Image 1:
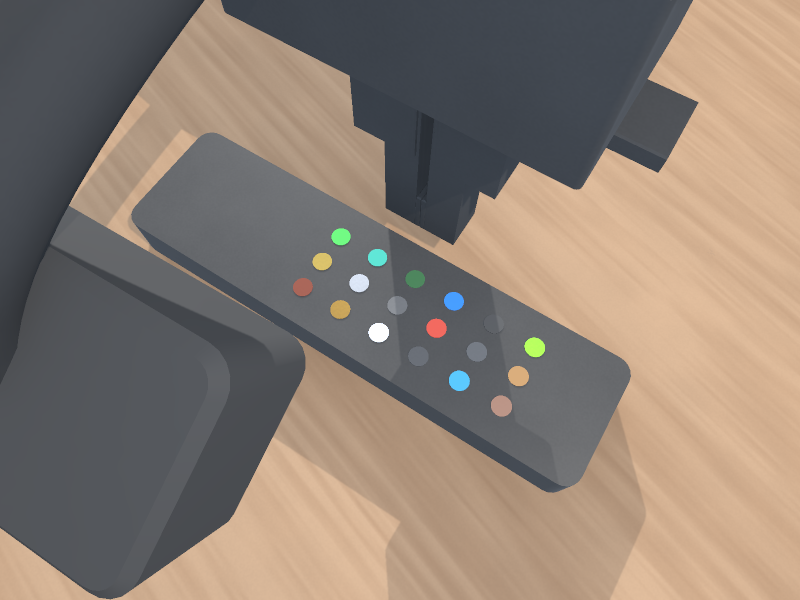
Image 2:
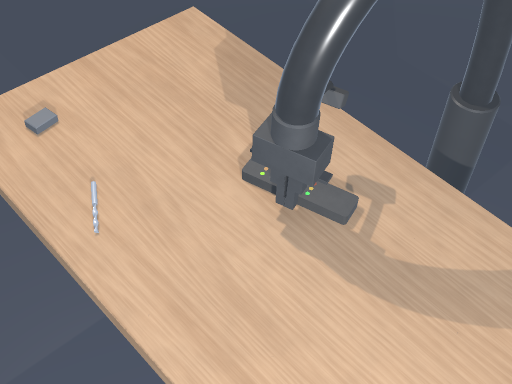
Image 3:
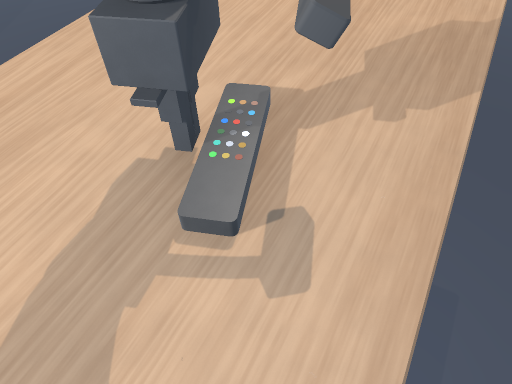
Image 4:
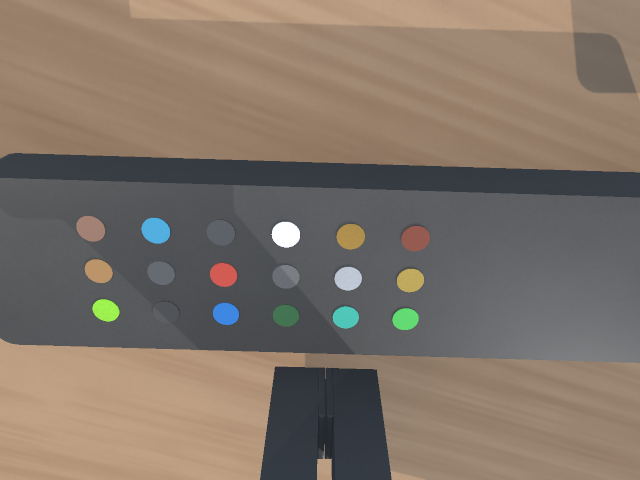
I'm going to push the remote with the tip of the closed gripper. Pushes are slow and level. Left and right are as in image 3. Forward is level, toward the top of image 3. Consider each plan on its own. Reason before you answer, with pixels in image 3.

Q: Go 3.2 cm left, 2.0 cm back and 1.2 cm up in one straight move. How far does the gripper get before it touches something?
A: Path of the gripper's tip: (188, 140) to (148, 146)
Height above the table: 1.4 cm to 2.6 cm
Nothing is in the way.
Answer: All the way

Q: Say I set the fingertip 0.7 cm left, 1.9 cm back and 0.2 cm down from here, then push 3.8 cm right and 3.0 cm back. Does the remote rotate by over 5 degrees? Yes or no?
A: Center of mass: (231, 148)
Path: (179, 155) to (218, 178)
Looking along the push, its line passes 3.8 cm right of the center of mass.
Pushing on the right turns it counterclockwise.
Answer: Yes
